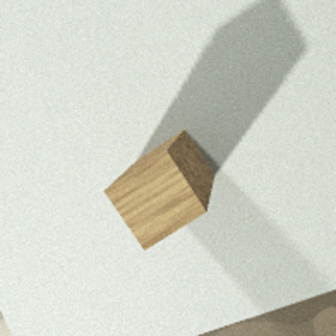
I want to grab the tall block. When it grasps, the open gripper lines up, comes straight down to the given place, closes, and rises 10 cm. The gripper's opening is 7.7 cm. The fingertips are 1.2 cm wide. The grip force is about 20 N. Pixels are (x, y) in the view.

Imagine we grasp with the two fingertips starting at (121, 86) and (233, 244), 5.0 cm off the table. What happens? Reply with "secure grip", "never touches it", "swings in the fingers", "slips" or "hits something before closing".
secure grip
